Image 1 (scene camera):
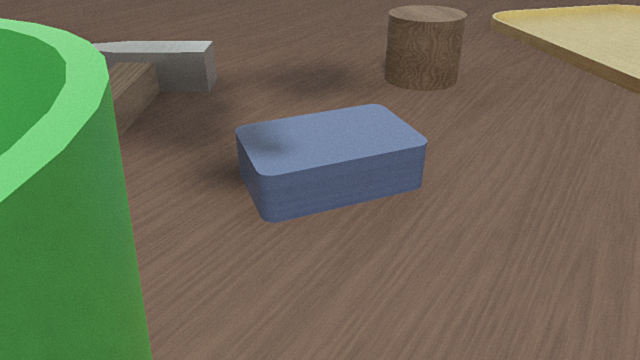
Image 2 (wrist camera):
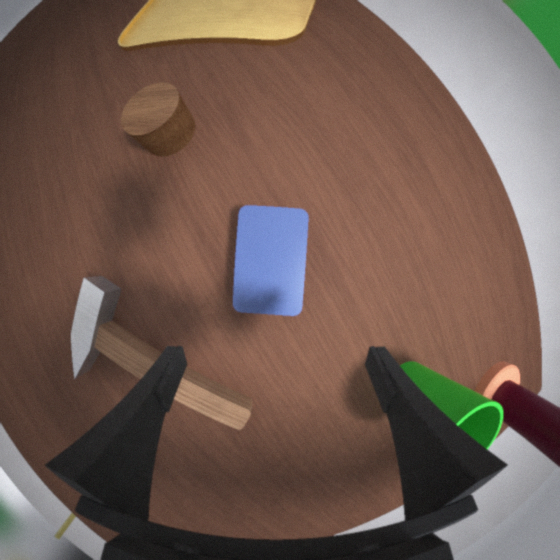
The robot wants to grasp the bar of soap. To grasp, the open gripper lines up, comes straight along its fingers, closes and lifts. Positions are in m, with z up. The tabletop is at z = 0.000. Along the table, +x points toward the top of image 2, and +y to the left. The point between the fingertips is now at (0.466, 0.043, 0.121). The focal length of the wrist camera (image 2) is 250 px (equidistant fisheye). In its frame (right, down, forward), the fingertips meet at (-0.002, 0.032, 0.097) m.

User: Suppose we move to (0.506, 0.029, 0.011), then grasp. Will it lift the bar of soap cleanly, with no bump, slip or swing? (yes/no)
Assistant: no

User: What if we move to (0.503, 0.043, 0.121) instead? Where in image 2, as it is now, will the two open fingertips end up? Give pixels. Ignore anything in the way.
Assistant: (180, 267) and (371, 267)

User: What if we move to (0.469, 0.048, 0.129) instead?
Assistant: (166, 353) and (361, 356)

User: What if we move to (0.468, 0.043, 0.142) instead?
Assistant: (165, 370) and (386, 370)

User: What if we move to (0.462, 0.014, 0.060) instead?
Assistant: (261, 328) and (374, 326)
